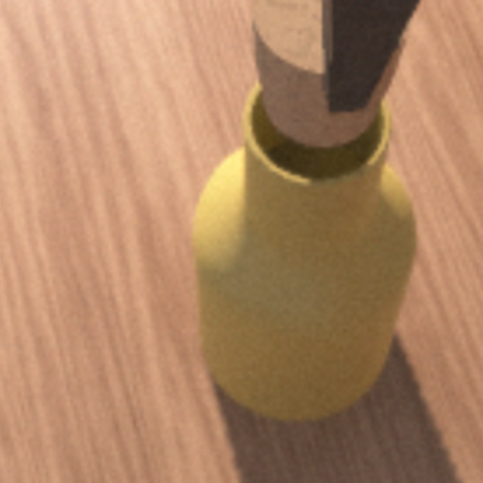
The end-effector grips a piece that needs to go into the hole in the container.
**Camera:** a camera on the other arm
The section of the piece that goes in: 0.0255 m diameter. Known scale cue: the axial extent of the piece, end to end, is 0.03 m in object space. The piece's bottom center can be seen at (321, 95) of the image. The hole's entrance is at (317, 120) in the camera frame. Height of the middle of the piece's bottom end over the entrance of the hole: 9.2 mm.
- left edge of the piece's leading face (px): (263, 89)
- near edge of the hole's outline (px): (311, 179)
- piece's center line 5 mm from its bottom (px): (322, 81)
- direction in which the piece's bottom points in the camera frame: [-0.01, 0.42, 0.91]
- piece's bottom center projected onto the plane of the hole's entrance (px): (318, 120)
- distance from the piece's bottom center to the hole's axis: 0.1 mm
